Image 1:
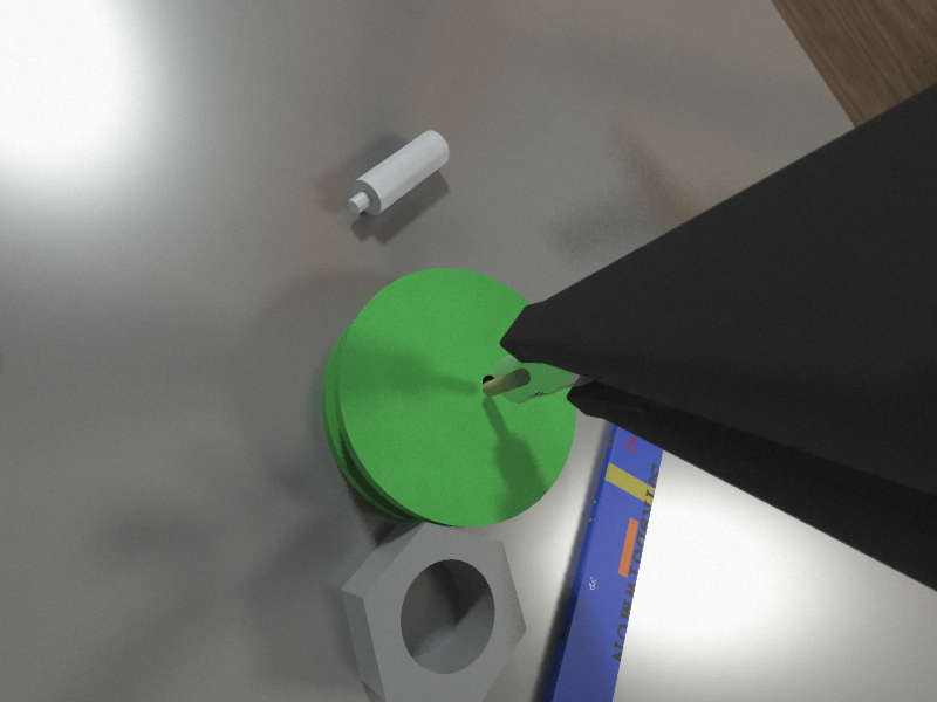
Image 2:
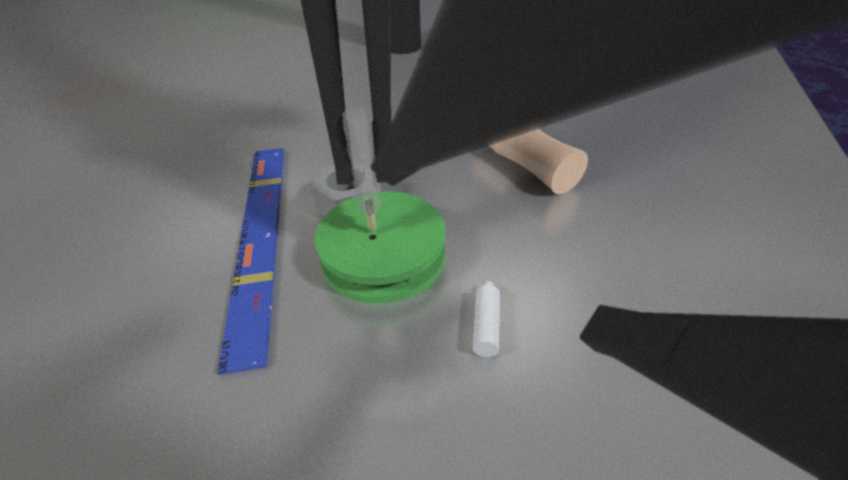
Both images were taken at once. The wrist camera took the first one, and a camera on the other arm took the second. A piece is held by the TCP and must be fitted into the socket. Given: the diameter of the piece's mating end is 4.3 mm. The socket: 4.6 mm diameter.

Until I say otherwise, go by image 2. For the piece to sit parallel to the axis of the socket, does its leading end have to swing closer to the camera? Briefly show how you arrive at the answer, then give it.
If it were straight, the piece would be seen about 50° from end-on
It's seen about 52° from end-on
Its tail end leans 52 - 50 = 2° farther from the camera, so its leading end points closer to the camera
Answer: no
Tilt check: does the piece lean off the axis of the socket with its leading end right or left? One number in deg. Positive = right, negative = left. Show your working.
Leading end at (372, 228)
50 mm back along its center line: (360, 147)
If it were straight, that would be at (361, 149)
The difference has a component of 0.7 px left
At about 2.08 px/mm, that's 0.7 / 2.08 = 0.3 mm
Its tail end leans asin(0.3 / 50) = 0° that way
Answer: 0
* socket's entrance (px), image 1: (489, 382)
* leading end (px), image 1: (489, 389)
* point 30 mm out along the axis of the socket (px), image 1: (550, 353)
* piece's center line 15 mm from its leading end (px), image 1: (517, 378)
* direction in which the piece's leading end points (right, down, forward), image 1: [-0.44, 0.24, 0.86]
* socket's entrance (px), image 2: (372, 237)
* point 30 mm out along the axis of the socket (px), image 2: (366, 193)
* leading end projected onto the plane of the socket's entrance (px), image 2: (373, 232)
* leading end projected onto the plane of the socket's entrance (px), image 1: (483, 392)
